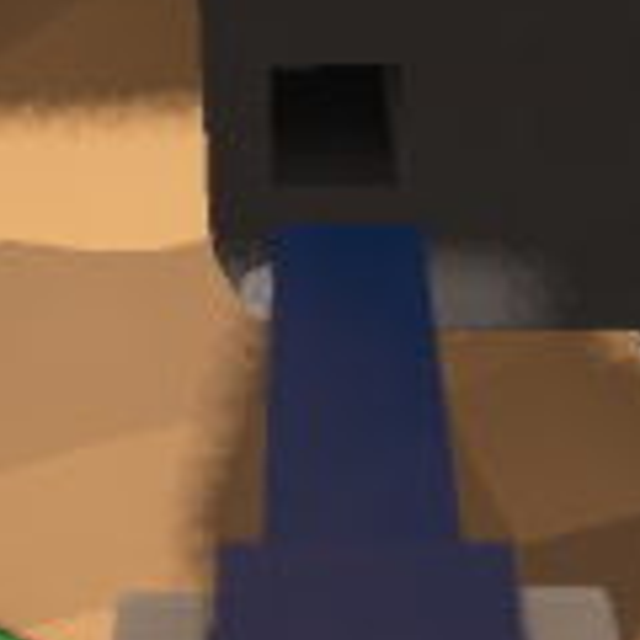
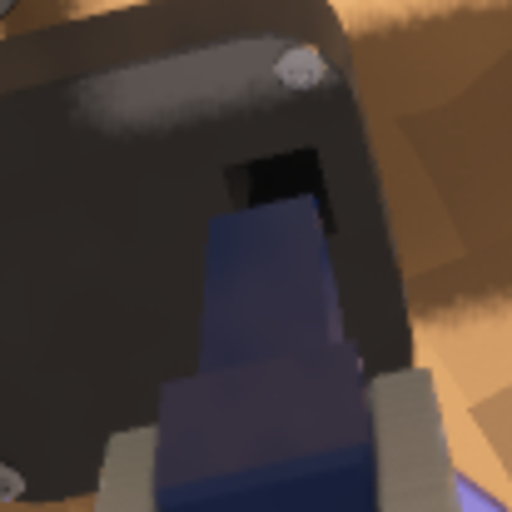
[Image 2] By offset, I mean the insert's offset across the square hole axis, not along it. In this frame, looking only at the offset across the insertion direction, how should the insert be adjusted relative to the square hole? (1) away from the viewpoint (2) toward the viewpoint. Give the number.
1
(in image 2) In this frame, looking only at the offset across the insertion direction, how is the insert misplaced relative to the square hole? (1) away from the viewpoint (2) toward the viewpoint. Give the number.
2
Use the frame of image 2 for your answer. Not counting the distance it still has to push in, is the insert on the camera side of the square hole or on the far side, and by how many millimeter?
On the camera side, 3.3 mm.
